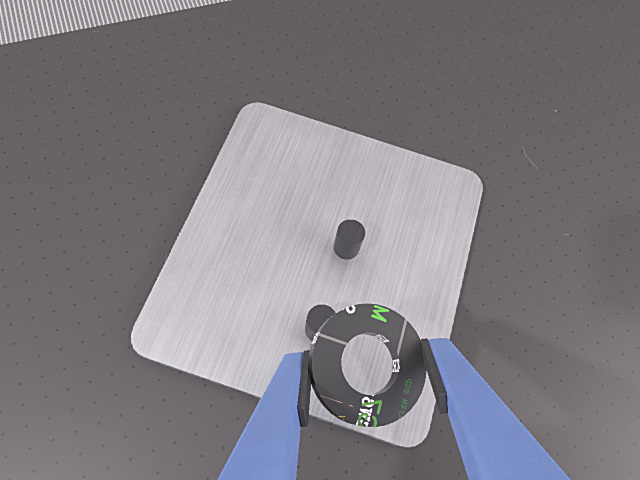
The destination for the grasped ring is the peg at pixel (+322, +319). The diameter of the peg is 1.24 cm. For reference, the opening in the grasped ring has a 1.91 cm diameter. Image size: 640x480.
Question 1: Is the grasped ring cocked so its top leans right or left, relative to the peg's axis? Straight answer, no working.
right
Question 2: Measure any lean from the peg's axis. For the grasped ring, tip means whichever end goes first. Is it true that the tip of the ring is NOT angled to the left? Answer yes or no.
no
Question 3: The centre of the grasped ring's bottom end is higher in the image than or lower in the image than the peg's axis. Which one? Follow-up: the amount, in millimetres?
lower, 23.1 mm
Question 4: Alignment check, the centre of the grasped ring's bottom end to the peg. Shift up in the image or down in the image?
up
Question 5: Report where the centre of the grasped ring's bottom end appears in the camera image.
(364, 364)
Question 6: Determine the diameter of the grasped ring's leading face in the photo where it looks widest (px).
120 px
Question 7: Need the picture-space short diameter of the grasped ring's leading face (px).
110 px
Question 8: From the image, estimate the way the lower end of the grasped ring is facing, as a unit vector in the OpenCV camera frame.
[-0.24, 0.27, 0.93]
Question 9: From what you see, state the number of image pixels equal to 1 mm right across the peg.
2.5
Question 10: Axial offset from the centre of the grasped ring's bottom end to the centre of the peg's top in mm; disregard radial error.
Can't tell exactly when looking along the axis: probably 29 to 50 mm. A side view would settle it.
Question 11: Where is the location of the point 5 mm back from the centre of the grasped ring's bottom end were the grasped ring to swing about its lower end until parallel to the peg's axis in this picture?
(367, 361)
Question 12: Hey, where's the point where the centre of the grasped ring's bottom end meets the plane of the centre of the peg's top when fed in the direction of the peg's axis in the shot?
(351, 378)
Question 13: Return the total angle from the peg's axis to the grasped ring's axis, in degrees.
11°
